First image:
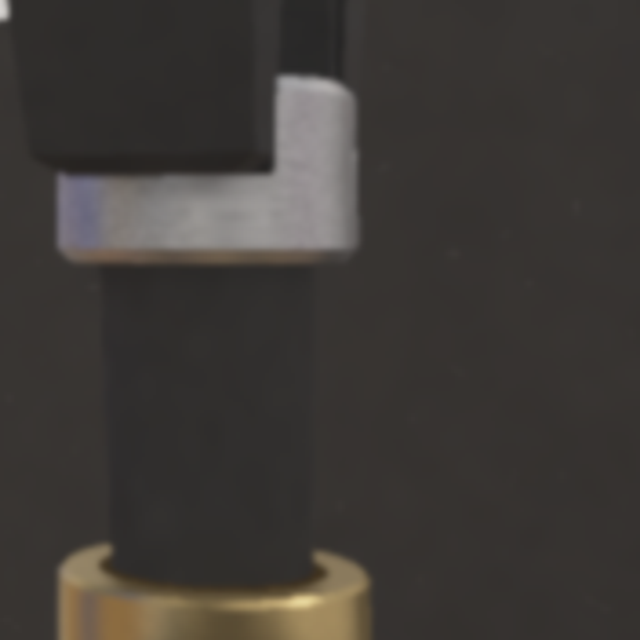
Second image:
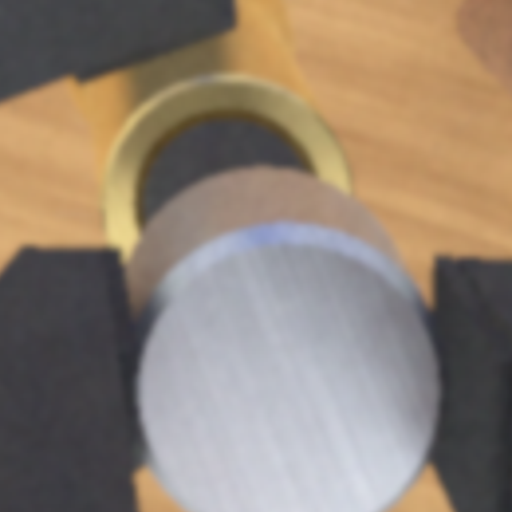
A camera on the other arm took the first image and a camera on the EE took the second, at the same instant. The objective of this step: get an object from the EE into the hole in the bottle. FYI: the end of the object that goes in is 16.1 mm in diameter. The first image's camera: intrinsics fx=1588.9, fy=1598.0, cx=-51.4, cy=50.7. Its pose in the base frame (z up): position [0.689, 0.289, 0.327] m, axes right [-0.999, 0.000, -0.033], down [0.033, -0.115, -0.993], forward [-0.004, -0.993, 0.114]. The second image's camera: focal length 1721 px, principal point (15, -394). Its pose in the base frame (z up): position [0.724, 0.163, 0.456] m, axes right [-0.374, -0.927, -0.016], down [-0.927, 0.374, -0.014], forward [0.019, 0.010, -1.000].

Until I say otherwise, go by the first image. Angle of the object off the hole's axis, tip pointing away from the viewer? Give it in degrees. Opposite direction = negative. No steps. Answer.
0
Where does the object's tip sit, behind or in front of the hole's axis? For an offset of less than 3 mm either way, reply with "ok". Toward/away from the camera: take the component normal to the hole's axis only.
ok
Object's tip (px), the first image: (211, 565)
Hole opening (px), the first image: (211, 567)
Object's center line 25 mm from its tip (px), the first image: (205, 226)
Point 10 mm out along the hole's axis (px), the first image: (209, 429)
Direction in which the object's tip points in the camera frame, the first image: [0.00, 0.99, -0.11]
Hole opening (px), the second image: (227, 202)
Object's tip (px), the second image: (227, 203)
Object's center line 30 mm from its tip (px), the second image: (277, 355)
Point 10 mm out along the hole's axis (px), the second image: (241, 246)
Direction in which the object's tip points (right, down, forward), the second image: [0.00, -0.02, 1.00]
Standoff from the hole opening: 0.1 mm
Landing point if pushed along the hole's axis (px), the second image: (227, 202)
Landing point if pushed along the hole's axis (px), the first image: (211, 567)
